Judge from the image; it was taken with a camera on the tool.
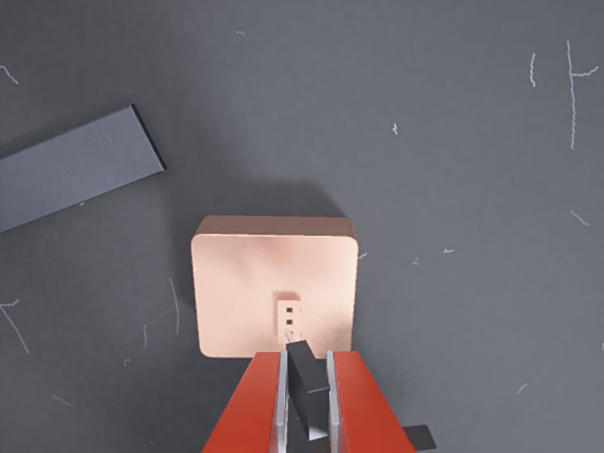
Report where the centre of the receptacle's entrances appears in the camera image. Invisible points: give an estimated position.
[289, 322]
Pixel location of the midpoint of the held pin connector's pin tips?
[287, 344]
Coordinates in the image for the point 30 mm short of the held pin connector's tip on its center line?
[318, 412]
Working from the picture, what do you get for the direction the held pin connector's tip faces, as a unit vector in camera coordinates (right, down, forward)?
[-0.30, -0.35, 0.89]
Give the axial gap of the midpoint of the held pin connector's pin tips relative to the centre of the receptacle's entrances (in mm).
17 mm
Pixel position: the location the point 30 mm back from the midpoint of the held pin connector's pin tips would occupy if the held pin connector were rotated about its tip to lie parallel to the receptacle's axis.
[283, 418]
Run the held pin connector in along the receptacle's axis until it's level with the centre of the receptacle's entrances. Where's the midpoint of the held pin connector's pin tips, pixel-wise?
[288, 314]
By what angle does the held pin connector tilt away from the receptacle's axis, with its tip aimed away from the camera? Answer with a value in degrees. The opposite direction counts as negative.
+2
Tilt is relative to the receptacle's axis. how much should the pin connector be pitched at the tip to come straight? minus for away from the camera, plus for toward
+2°
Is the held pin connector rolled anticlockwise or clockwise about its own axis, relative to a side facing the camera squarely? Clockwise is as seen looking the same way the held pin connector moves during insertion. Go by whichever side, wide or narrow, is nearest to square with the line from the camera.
clockwise
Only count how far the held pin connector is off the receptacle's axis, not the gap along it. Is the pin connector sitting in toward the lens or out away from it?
in
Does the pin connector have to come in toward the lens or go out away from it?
out
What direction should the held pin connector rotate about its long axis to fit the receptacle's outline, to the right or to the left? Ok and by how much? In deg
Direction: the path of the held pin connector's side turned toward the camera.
right, 2 degrees
